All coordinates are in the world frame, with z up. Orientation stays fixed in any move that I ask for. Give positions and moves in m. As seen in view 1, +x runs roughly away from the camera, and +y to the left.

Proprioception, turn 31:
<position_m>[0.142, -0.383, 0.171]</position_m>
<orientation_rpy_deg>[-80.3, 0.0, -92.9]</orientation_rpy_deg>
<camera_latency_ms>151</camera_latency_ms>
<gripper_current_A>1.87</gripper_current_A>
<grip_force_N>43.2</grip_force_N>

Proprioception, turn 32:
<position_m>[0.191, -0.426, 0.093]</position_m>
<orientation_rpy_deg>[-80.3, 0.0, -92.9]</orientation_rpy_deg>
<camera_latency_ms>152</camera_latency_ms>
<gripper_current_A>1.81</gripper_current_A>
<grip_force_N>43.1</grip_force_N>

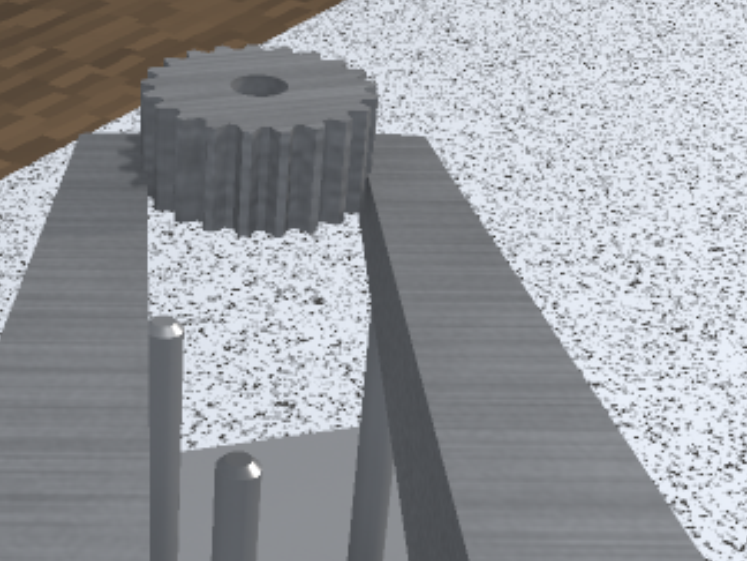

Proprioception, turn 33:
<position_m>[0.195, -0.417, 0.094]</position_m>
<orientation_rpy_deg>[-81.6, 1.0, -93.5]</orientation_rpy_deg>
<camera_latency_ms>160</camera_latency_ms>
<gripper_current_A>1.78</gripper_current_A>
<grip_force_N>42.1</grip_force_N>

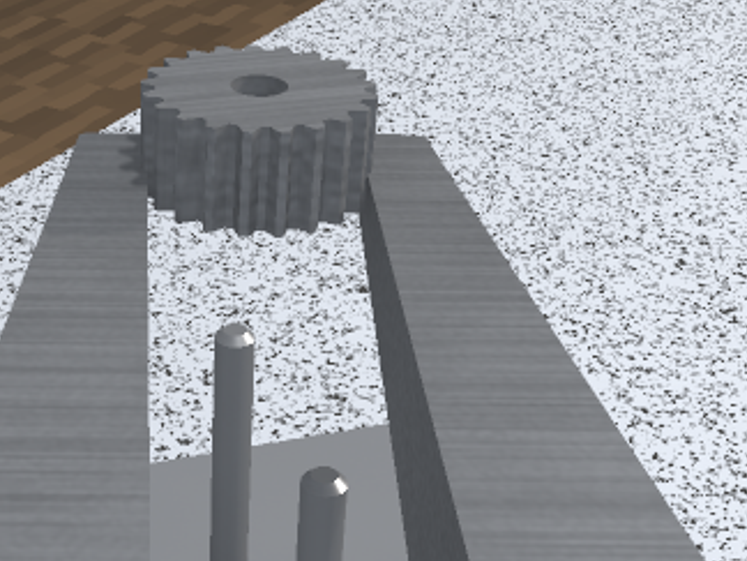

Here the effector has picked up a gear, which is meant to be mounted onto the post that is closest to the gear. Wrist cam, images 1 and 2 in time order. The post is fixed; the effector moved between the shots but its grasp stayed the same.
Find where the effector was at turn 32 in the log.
[0.191, -0.426, 0.093]
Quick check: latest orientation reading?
[-81.6, 1.0, -93.5]
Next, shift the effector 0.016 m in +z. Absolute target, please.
[0.195, -0.417, 0.110]
